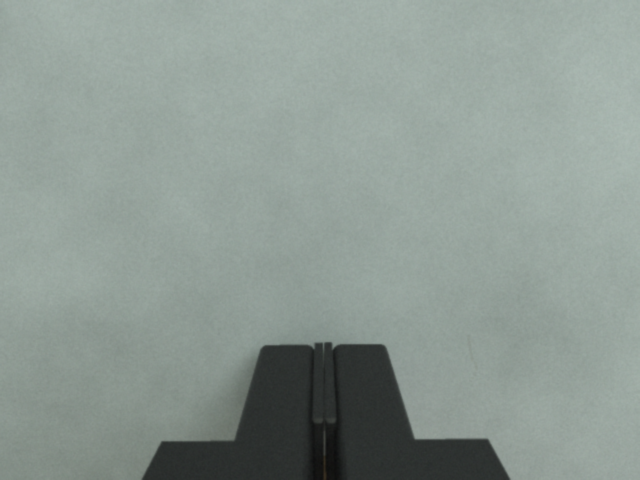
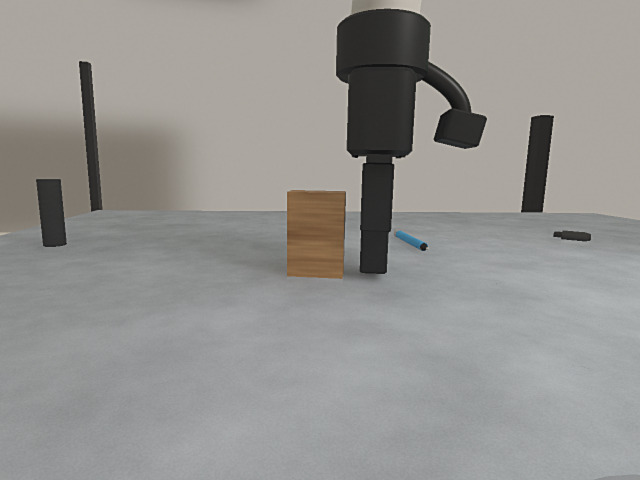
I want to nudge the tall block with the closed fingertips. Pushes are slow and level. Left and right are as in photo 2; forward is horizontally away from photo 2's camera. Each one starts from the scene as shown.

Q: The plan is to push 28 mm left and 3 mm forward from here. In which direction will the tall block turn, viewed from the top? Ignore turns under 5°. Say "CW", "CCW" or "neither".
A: neither

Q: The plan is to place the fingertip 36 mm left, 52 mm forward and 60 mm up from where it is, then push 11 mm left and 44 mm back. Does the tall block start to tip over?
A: Yes.

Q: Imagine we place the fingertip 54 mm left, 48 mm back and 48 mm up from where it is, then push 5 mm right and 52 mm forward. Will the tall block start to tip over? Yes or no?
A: Yes
